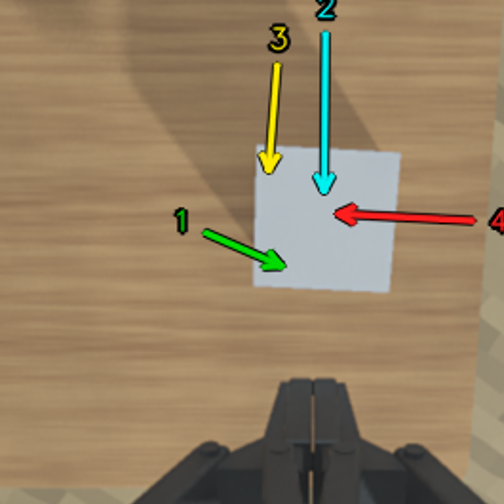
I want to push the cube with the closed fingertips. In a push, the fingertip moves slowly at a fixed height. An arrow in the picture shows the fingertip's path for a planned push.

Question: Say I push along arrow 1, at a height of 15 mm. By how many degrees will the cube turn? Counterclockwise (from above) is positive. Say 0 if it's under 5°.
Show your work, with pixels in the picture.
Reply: The push goes from [205, 232] to [281, 265].
In the picture, it goes mostly right.
The center of mass is at [323, 214].
The push's line passes below the center of mass.
Pushing right, below the center of mass, turns it counterclockwise.
Answer: 31
